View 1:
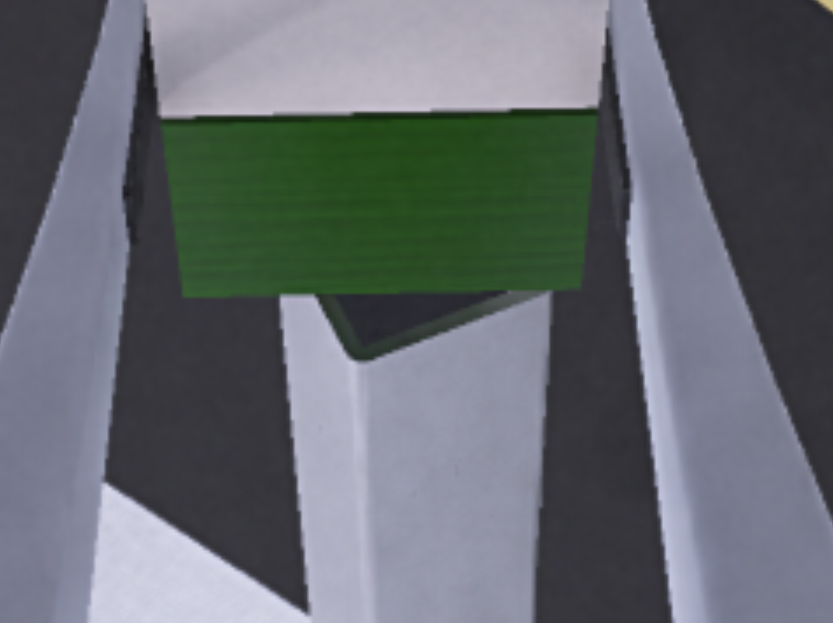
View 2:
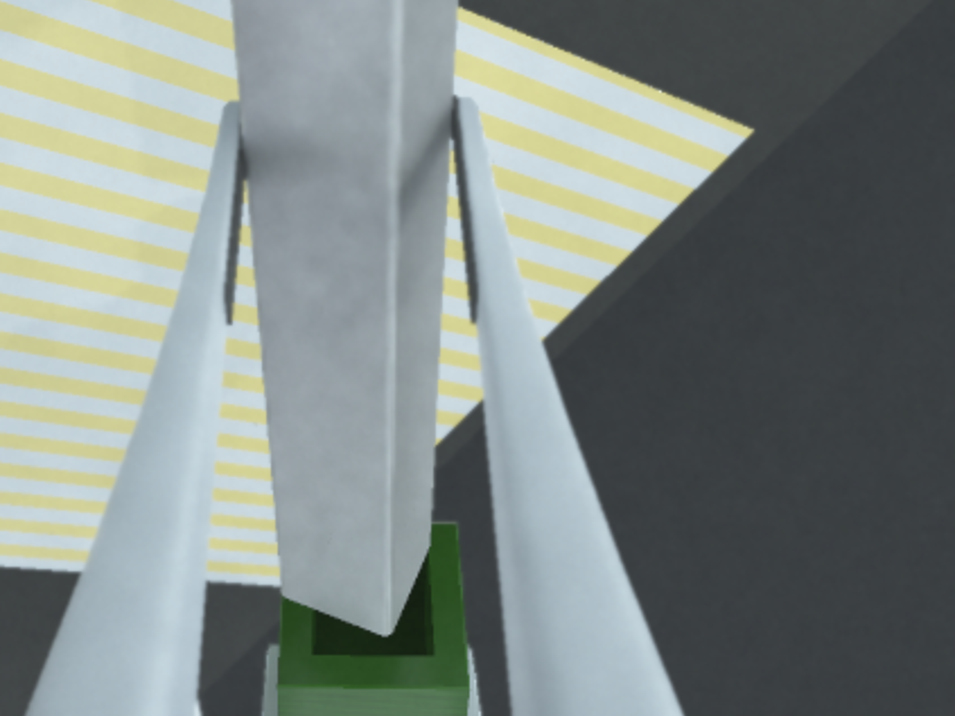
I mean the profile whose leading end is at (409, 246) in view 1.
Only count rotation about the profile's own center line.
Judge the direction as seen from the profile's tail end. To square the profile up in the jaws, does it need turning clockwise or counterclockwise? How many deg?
23 degrees counterclockwise
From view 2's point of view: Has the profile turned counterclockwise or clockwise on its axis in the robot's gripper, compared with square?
clockwise
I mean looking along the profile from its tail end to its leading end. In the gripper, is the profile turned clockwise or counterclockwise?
clockwise
